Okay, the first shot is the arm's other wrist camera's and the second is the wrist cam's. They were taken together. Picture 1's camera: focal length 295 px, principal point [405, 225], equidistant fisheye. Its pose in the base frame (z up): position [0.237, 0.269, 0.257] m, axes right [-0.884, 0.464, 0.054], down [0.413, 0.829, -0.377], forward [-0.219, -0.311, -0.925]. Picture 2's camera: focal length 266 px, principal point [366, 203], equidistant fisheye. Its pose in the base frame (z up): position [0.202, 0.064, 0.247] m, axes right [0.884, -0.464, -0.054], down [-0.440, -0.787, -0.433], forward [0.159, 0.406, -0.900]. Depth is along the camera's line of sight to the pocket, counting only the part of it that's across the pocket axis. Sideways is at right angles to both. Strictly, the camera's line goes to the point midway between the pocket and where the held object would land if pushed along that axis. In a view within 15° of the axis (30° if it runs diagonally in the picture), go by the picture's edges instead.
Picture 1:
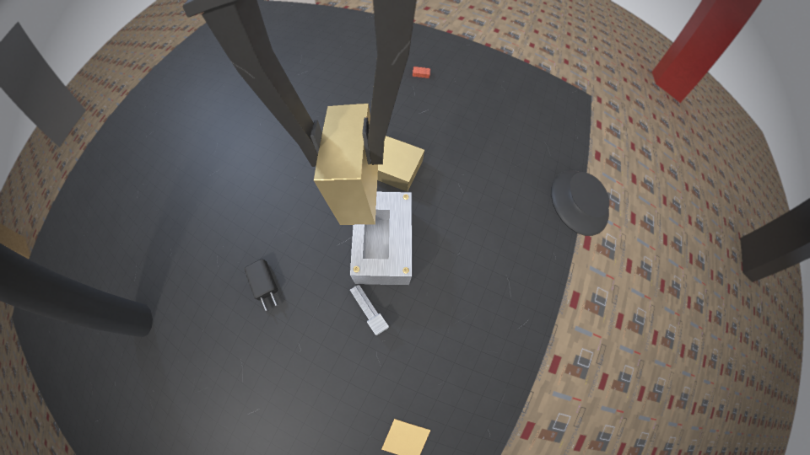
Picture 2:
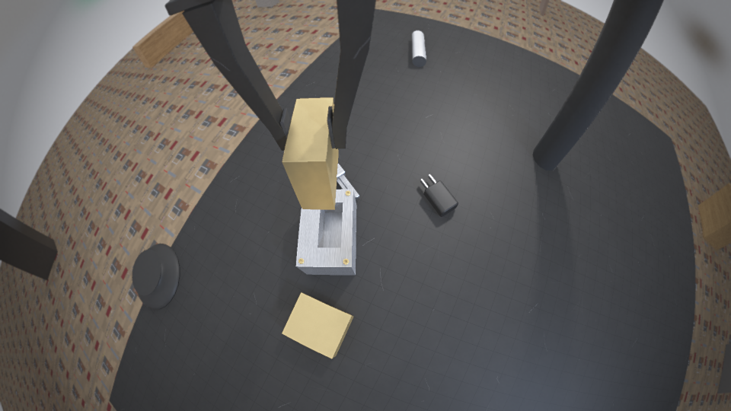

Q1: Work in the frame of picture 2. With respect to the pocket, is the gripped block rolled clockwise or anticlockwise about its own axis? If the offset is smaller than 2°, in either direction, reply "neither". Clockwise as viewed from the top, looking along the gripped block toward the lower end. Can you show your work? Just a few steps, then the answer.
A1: Across its lower end, its midline runs from [306, 179] to [336, 179]
Matched to the pocket, that would run from [306, 179] to [336, 179]
So it's rolled about 0°
Answer: neither
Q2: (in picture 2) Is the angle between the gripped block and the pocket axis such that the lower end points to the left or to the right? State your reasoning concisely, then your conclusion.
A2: Lower end at [321, 179]
50 mm back along its center line: [311, 135]
If it were straight, that would be at [304, 136]
The difference has a component of 6.3 px to the right
At about 1.69 px/mm, that's 6.3 / 1.69 = 3.7 mm
Its top leans asin(3.7 / 50) = 4° that way, so its lower end points to the left
Answer: left
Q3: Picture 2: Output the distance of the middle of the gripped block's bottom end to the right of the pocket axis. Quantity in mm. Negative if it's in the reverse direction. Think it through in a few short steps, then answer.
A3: Lower end at [321, 179], pocket at [330, 224]
Gap along the axis ≈ 86.4 mm
Pushed straight in, it lands at [338, 222]
Its miss has a component of 7.9 px to the right
Scale that way ≈ 0.96 px/mm
Offset = 7.9 / 0.96 = 8.2 mm
Answer: 8.2
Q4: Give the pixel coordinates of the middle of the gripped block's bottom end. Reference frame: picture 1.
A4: [359, 191]
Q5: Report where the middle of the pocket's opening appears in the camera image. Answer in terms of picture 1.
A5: [376, 233]
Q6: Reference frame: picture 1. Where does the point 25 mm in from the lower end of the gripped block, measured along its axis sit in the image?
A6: [353, 171]
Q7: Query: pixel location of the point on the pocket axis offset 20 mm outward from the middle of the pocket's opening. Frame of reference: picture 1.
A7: [375, 225]
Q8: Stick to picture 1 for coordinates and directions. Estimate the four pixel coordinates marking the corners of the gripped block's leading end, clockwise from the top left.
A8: [346, 161], [378, 160], [375, 224], [340, 224]
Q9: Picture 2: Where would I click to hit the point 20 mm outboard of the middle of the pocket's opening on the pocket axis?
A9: [326, 217]
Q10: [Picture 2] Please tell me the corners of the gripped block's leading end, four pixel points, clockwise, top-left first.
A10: [309, 153], [338, 153], [334, 209], [302, 209]
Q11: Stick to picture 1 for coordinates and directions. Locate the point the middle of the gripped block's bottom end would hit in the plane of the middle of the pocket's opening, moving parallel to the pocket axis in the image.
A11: [367, 235]
